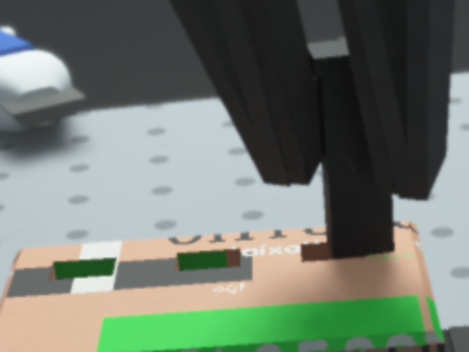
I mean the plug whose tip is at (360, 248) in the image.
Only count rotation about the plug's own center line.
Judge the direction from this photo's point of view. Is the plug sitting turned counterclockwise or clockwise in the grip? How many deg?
Counterclockwise, 32°
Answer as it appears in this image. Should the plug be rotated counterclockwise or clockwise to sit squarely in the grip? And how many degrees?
Clockwise, 32°
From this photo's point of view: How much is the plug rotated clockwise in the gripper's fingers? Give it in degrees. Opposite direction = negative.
-32
